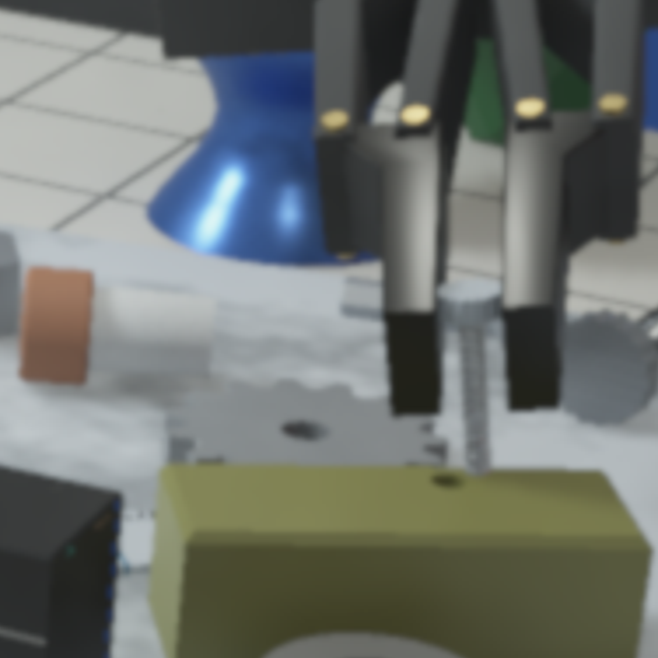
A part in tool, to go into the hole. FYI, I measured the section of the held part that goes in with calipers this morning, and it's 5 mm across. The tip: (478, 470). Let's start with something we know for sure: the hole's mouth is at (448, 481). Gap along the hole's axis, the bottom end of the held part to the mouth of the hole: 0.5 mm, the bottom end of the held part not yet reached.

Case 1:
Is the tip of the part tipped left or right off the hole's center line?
right
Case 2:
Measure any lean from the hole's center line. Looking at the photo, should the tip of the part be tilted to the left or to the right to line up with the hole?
To the left.
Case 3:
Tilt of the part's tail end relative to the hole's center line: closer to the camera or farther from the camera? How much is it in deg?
farther, 1°
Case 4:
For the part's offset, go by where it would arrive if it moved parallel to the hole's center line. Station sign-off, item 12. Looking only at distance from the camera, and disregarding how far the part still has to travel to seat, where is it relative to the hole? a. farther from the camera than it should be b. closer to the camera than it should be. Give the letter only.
a
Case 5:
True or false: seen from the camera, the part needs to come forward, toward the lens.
True
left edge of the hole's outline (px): (430, 479)
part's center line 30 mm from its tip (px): (471, 314)
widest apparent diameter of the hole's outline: 36 px
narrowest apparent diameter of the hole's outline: 14 px
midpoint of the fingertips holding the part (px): (471, 361)
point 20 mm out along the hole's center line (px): (461, 378)
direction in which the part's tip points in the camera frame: [0.12, 0.92, 0.38]
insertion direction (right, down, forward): [-0.03, 0.90, 0.43]
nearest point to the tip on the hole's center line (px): (449, 478)
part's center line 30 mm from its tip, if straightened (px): (498, 316)
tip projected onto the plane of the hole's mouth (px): (478, 473)
